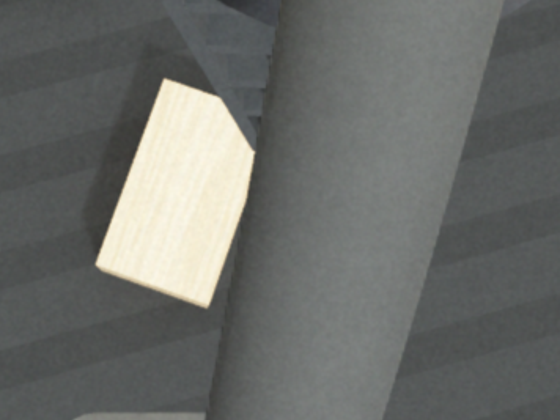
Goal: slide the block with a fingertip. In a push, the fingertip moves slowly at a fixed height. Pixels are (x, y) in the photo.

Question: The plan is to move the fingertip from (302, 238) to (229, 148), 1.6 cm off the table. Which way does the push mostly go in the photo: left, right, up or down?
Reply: up

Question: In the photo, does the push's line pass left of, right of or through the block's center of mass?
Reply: Right of it

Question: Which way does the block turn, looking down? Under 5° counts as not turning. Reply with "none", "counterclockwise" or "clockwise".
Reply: counterclockwise
